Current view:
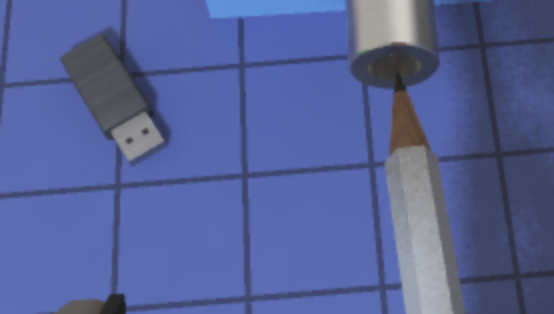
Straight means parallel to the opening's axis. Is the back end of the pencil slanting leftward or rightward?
It slants rightward.
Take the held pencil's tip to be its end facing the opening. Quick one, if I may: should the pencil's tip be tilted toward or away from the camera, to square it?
Toward
